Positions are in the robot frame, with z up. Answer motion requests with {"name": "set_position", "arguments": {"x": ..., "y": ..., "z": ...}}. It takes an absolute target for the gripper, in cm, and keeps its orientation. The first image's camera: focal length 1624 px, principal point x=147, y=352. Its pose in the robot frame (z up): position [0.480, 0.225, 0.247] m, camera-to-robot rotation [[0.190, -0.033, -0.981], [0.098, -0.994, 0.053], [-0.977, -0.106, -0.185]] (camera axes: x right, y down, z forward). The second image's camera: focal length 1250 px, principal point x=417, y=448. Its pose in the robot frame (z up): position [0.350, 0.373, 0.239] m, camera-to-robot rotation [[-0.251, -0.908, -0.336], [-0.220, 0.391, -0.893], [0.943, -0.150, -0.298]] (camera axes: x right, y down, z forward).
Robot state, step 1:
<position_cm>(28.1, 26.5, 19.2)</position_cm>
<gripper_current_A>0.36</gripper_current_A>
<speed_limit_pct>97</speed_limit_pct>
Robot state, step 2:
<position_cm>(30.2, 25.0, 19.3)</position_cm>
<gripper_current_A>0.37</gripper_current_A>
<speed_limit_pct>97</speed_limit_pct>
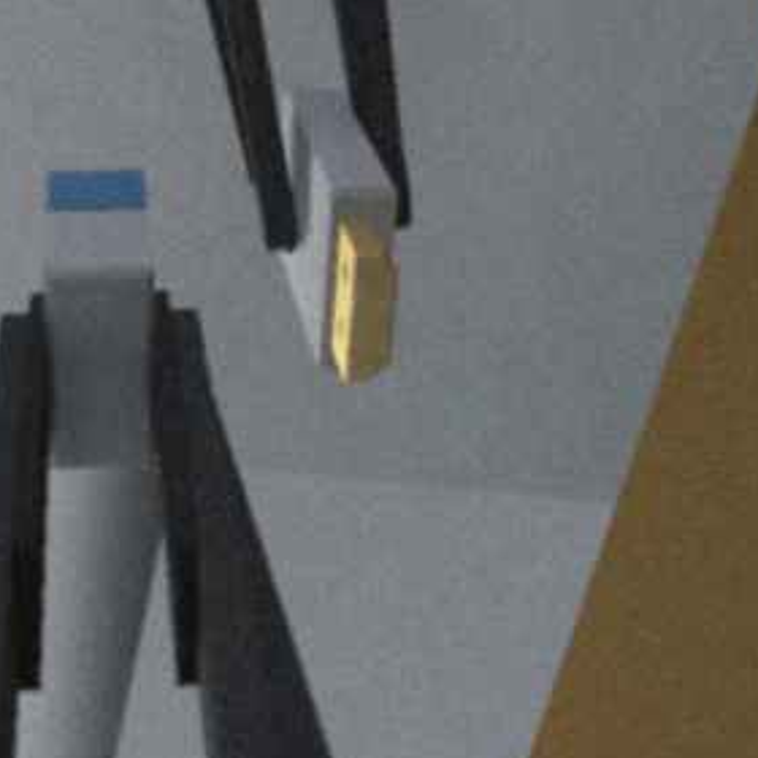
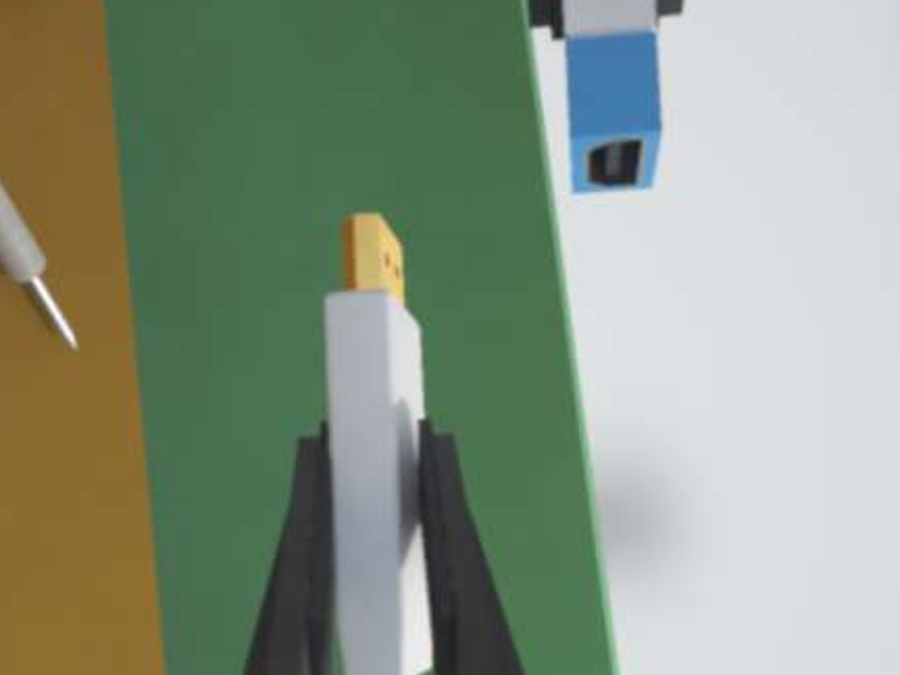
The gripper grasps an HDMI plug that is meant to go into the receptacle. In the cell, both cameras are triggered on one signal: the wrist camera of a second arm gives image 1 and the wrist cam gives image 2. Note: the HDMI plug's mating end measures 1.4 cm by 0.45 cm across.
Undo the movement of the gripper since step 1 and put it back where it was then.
{"name": "set_position", "arguments": {"x": 28.1, "y": 26.5, "z": 19.2}}

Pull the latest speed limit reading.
97%
